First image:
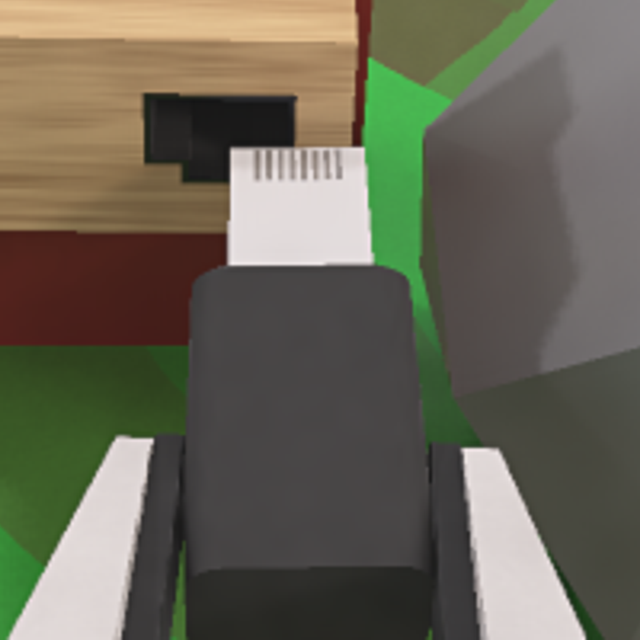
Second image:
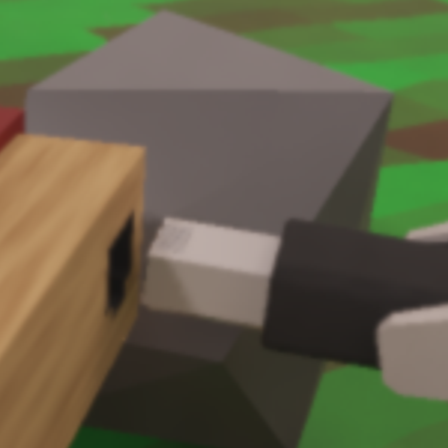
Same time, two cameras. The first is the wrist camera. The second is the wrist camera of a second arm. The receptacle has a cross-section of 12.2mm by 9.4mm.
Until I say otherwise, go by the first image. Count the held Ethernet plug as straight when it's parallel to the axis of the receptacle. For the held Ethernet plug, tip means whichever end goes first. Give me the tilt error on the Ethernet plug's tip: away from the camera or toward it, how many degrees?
Toward the camera, 3°

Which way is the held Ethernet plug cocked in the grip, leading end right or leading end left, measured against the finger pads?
left

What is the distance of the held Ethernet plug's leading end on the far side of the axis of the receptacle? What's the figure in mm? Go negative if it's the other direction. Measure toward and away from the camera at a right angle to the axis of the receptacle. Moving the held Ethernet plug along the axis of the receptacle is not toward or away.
2.5

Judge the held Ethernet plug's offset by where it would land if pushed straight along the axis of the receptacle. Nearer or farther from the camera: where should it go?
nearer

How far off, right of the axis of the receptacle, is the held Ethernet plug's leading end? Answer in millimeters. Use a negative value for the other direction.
6.9
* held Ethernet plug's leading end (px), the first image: (297, 172)
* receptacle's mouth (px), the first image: (219, 130)
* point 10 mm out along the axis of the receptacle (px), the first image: (216, 212)
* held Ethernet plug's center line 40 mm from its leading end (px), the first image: (308, 605)
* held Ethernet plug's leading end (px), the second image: (153, 259)
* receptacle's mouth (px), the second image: (120, 260)
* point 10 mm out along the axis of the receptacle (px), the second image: (203, 271)
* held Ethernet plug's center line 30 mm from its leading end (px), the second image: (395, 303)
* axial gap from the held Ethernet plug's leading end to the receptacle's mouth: 2.6 mm
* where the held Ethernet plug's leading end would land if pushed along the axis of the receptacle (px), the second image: (132, 257)
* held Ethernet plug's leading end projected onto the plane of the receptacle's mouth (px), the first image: (296, 151)
